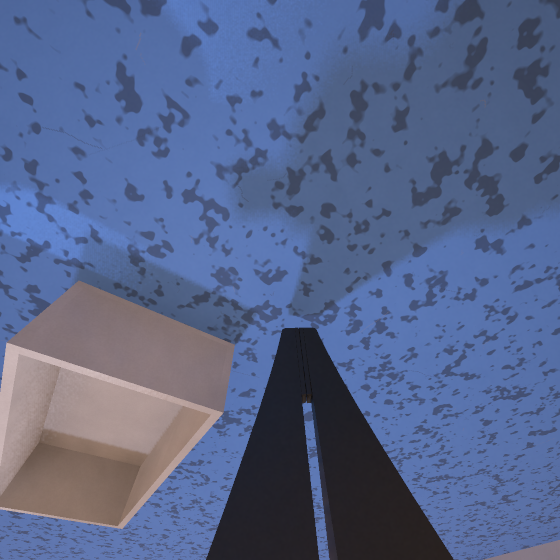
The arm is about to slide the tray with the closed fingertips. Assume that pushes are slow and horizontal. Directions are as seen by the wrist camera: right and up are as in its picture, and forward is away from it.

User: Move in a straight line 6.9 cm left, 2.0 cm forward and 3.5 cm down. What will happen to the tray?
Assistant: It slides along with almost no turn.
